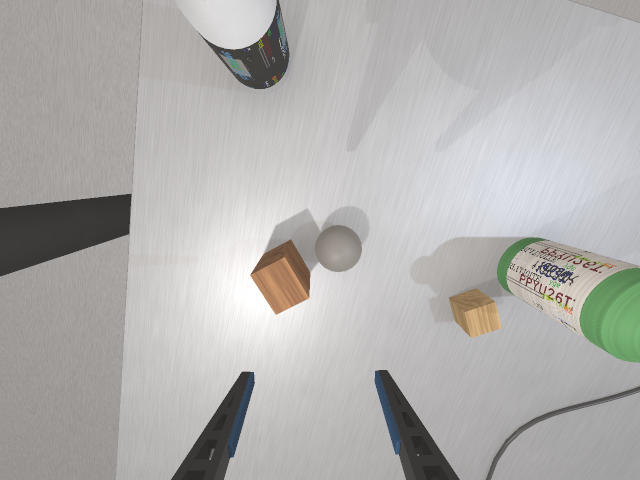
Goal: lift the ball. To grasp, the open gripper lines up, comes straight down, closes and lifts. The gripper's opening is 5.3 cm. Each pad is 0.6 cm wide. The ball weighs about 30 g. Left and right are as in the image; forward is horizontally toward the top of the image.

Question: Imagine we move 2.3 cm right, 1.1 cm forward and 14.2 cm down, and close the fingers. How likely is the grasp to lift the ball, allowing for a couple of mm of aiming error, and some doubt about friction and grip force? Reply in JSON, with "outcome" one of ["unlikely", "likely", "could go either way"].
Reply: {"outcome": "could go either way"}
